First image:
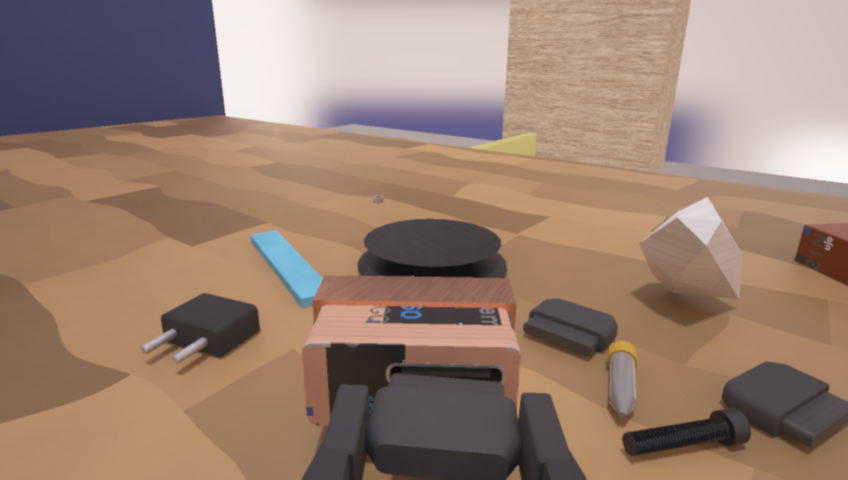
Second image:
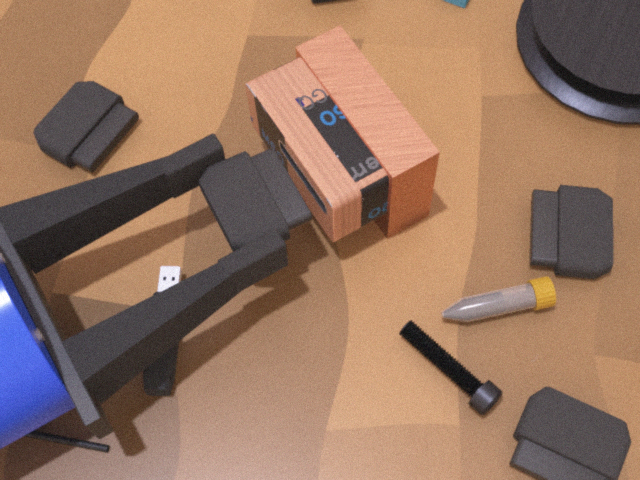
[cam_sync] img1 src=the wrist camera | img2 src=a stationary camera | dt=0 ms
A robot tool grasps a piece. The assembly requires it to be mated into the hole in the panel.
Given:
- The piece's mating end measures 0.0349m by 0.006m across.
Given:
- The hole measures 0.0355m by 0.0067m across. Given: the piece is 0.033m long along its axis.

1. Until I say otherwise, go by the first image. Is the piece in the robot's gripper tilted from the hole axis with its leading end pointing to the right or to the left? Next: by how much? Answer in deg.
right, 4°

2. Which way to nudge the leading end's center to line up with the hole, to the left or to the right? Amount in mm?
0 mm
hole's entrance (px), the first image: (445, 375)
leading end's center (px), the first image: (446, 385)
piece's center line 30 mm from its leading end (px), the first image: (441, 456)
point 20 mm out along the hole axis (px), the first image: (447, 418)
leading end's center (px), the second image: (292, 183)
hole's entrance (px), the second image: (302, 176)
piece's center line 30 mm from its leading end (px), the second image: (222, 214)
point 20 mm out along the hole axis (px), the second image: (258, 200)
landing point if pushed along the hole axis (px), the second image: (302, 177)
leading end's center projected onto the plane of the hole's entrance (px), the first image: (446, 376)
